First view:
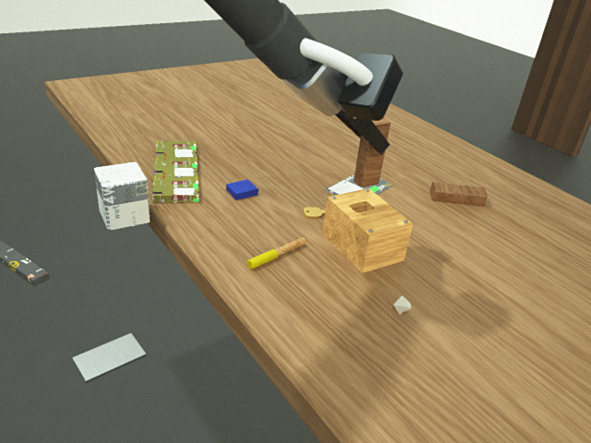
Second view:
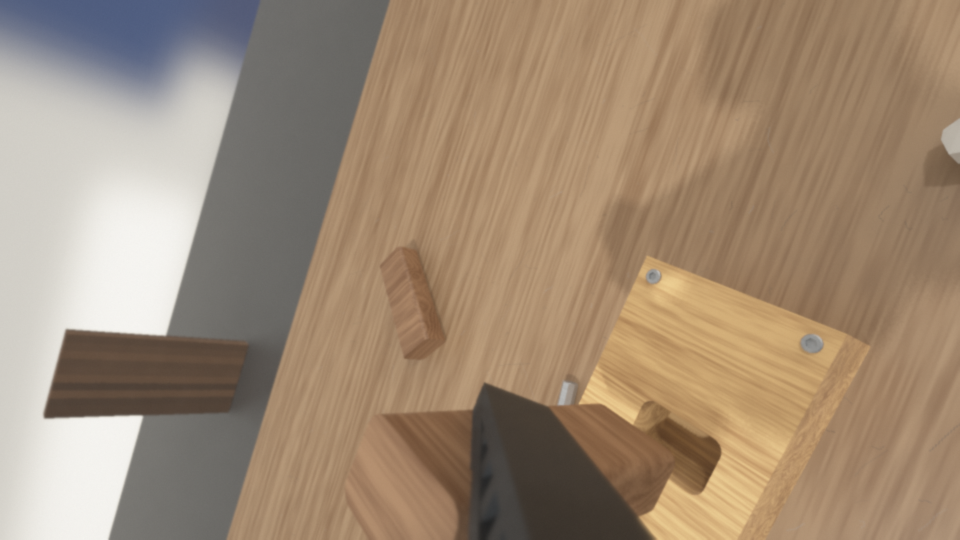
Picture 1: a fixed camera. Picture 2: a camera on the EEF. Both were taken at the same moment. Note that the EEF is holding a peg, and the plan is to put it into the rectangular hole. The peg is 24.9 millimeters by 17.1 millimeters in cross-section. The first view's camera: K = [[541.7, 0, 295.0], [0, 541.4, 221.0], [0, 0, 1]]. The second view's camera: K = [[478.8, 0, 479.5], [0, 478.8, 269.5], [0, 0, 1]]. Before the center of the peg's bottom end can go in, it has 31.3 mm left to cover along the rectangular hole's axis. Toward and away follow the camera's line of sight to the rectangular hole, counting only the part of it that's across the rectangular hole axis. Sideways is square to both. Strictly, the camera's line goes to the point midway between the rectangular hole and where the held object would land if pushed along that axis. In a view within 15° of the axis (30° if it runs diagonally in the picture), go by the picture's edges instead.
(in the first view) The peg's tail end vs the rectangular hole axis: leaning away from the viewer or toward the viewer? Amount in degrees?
0 deg
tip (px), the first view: (366, 182)
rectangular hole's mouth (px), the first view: (361, 206)
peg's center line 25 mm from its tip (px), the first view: (369, 161)
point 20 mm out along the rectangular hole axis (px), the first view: (364, 191)
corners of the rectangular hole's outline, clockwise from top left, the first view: (347, 204), (366, 200), (375, 208), (356, 213)
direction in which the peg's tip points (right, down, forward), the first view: [-0.09, 0.84, 0.54]
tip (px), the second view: (620, 455)
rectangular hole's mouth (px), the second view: (670, 445)
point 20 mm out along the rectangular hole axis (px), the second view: (640, 452)
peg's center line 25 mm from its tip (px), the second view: (563, 466)
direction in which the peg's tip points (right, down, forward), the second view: [0.69, 0.17, 0.70]
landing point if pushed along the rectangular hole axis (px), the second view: (670, 445)
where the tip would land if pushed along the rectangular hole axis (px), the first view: (361, 206)

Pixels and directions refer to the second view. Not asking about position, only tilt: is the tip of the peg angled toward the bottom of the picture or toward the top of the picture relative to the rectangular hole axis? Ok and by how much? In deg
0 deg
